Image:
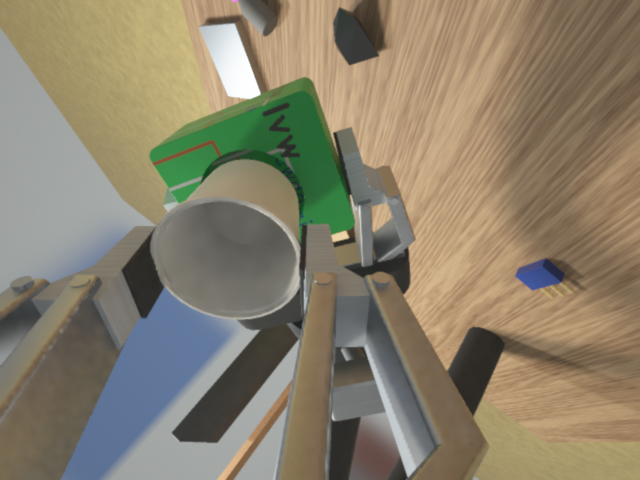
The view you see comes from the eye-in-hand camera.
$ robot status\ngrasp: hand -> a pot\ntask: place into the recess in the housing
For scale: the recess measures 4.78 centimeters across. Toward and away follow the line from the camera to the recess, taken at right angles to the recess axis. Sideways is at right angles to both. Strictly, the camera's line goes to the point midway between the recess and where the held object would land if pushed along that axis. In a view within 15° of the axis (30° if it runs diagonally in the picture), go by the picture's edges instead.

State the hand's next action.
It's lined up and straight, so guide it straight in.
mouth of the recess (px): [252, 200]
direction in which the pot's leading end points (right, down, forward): [-0.01, -0.54, 0.84]
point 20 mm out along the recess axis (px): [244, 222]
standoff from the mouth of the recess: 5.3 mm
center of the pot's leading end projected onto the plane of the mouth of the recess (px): [252, 200]
